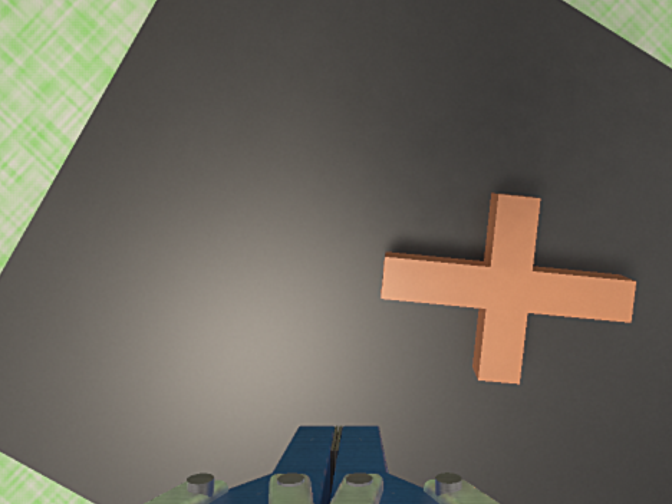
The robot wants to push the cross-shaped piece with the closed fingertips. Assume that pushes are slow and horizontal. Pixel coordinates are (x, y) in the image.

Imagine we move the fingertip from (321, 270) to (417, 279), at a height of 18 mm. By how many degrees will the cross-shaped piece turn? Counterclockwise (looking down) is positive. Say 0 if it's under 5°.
0

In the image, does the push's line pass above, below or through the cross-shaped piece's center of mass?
Through it

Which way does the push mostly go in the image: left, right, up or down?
right
